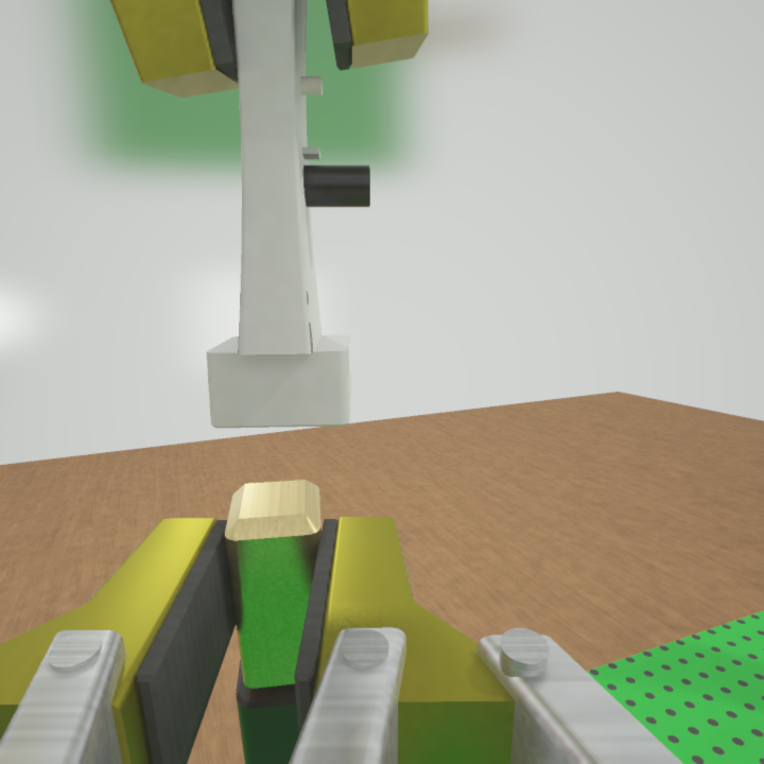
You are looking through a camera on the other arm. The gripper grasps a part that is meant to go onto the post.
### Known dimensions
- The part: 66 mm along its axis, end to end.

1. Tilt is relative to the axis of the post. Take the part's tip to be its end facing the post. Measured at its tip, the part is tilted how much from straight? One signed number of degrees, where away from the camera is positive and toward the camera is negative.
-10°

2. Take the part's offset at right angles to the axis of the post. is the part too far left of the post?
no

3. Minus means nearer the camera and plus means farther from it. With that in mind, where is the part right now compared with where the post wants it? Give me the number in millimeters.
+1.2 mm

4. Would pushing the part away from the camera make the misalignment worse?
Yes

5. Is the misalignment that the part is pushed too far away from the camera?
Yes

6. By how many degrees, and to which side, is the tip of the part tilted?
2° to the left

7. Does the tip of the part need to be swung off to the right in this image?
Yes.
